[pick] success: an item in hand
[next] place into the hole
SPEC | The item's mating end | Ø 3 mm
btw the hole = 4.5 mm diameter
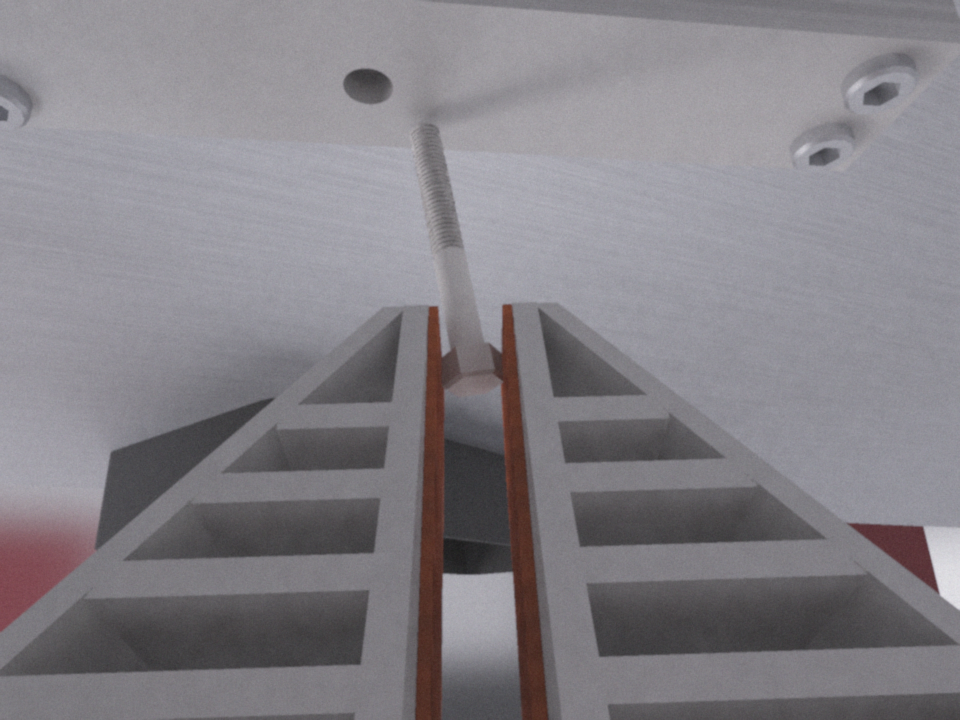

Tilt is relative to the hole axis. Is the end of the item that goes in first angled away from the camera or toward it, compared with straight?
away

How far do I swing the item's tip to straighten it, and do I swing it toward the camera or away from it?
4.3°, toward the camera

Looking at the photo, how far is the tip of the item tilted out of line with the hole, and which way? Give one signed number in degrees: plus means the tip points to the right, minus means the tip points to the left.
-8.8°

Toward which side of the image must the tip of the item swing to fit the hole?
Right

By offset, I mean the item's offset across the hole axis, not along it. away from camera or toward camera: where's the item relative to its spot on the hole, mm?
away from camera, 4.2 mm

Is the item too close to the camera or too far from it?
Too far

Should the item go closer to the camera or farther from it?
Closer

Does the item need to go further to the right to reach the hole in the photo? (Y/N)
N

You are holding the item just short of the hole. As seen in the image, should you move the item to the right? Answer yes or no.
No

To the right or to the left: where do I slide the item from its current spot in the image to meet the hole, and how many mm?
To the left, 5.3 mm
